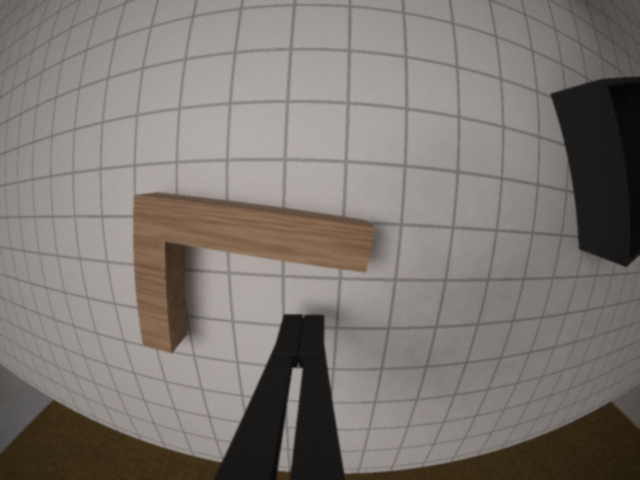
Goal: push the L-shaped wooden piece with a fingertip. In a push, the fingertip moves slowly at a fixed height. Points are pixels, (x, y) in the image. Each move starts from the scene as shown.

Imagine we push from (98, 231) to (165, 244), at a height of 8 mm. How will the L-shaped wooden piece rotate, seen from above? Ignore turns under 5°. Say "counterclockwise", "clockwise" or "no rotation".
no rotation

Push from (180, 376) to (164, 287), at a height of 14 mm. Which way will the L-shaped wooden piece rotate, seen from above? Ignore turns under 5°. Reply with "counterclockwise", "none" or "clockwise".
clockwise

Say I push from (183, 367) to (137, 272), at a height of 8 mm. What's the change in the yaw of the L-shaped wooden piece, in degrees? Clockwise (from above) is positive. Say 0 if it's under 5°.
25
